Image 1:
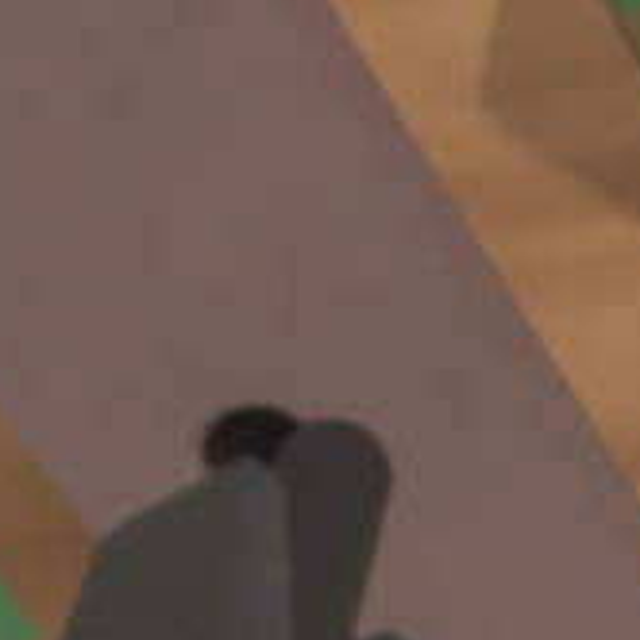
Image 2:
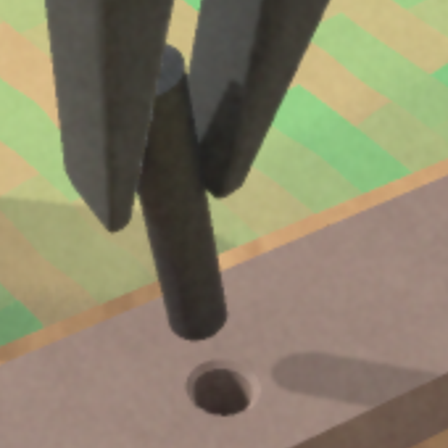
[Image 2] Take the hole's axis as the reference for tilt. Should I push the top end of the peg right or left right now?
Right
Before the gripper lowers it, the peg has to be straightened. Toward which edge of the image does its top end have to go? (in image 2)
Right
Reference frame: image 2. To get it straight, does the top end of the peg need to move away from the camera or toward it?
Away
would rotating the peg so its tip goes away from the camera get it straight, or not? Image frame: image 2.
no
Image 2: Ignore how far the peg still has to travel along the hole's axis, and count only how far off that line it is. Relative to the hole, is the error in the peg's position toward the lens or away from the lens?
Away from the lens
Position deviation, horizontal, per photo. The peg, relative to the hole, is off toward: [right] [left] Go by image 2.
Left
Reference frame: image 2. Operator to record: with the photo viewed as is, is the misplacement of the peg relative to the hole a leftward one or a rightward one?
Leftward
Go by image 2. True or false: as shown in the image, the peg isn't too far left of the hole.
False
